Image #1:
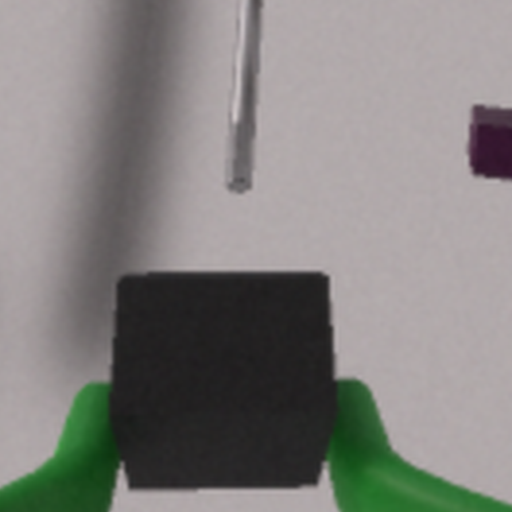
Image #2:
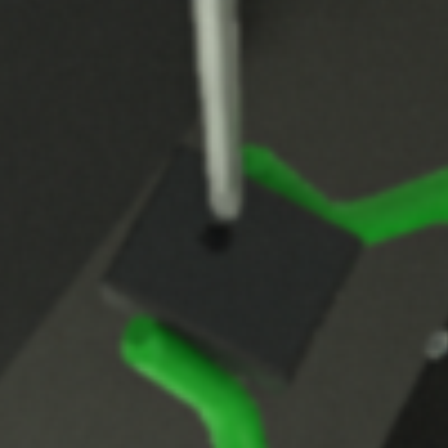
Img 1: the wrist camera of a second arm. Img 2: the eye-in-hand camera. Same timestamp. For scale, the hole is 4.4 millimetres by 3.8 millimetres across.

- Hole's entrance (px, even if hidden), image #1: [237, 329]
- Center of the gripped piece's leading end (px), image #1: [237, 187]
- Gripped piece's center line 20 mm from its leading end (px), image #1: [245, 77]
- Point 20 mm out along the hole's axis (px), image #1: [236, 190]
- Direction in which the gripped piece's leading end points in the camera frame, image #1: [-0.05, 0.71, -0.70]
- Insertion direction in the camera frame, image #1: [0.02, 0.77, -0.64]
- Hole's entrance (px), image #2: [216, 235]
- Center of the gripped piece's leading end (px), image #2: [227, 205]
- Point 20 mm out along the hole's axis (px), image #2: [218, 202]
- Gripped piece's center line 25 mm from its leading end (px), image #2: [222, 132]
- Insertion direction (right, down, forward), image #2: [0.00, 0.20, 0.98]
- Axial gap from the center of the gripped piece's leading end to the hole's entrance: 19.8 mm
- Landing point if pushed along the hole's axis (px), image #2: [224, 238]
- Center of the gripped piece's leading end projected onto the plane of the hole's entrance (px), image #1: [239, 326]
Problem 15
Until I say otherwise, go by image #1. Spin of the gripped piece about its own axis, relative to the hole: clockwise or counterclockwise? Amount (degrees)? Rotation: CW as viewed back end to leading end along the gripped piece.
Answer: Unclear from this view: somewhere between 18° clockwise and 20° counterclockwise. I'd look again from closer, or from another side.
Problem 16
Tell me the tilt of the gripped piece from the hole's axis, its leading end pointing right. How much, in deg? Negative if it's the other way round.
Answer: -4
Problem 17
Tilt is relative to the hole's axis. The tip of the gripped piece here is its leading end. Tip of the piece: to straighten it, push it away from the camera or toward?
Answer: Away
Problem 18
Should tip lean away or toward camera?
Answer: away
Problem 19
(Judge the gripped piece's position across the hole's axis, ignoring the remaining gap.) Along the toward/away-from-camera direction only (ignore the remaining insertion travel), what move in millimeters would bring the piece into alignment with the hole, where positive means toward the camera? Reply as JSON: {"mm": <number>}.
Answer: {"mm": -1.2}
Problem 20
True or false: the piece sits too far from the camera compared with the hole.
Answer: False
